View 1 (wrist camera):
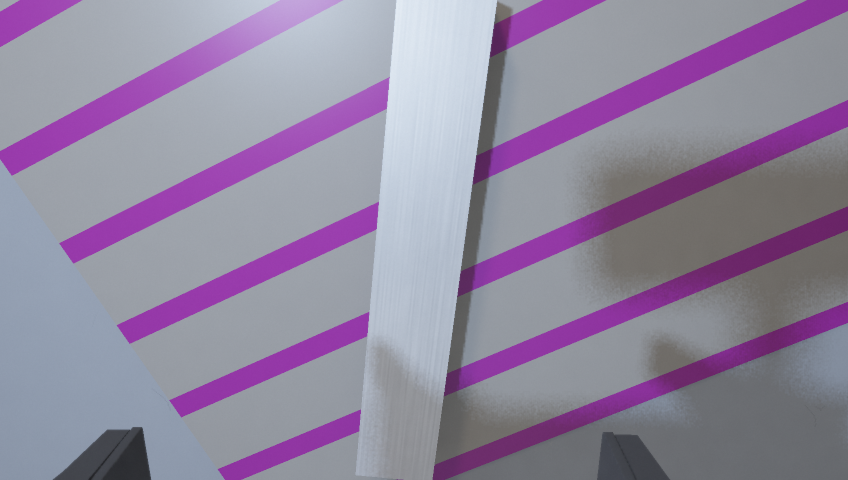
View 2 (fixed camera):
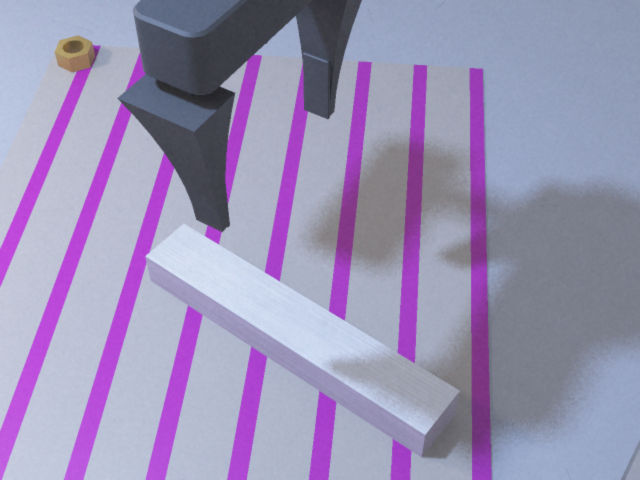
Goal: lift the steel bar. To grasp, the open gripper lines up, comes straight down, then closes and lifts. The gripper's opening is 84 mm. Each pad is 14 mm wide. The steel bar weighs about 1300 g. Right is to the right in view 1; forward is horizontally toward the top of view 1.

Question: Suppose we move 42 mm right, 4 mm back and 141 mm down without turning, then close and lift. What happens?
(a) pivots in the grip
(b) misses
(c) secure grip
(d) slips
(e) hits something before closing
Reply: e

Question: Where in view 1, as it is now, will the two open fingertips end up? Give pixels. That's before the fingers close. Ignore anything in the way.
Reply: [404, 245] and [605, 247]

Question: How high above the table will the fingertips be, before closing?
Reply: 6 mm

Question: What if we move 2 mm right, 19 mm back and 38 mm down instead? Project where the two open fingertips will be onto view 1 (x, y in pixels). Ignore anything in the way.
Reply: [232, 422] and [558, 426]

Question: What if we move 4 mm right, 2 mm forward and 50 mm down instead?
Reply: [248, 329] and [563, 332]

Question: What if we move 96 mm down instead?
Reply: [276, 274] and [521, 276]

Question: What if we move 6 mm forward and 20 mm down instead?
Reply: [187, 375] and [574, 379]
